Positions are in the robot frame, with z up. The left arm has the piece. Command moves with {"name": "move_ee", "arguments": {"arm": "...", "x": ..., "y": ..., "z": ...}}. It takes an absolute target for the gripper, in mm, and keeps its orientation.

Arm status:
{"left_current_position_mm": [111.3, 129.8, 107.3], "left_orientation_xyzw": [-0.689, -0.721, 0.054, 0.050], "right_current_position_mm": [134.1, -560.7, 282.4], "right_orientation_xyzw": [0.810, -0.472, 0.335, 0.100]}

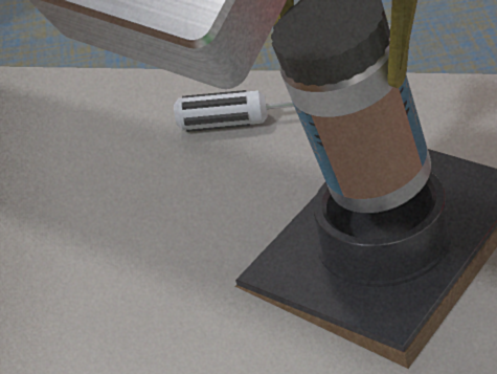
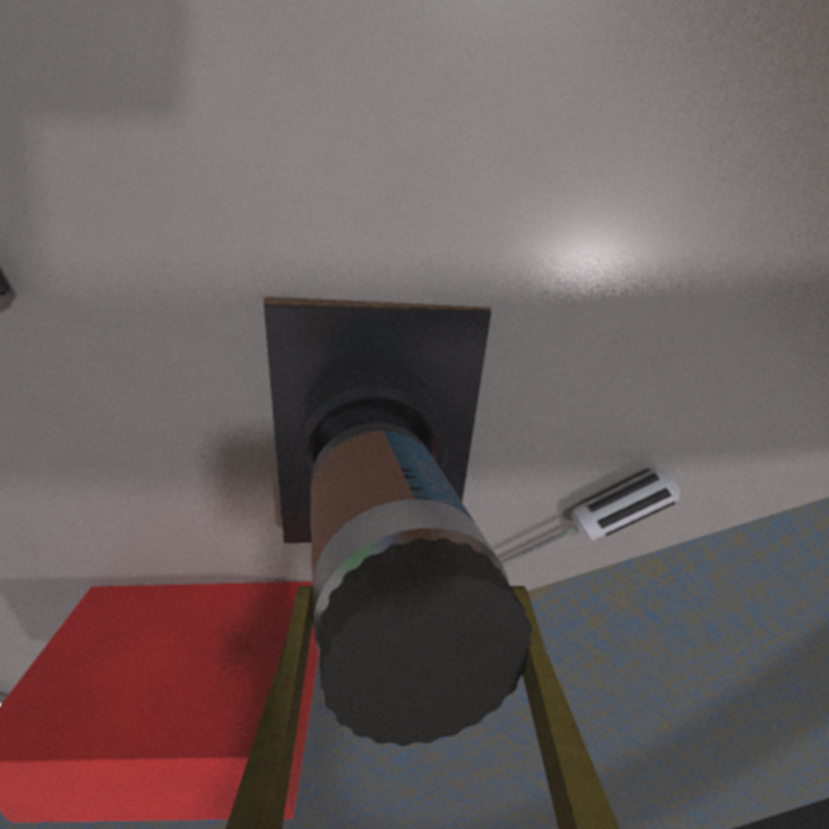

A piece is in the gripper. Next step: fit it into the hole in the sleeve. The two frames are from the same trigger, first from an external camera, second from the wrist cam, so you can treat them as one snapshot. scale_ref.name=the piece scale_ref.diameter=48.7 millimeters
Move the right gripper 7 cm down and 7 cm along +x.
{"name": "move_ee", "arguments": {"arm": "right", "x": 204.1, "y": -560.7, "z": 212.4}}
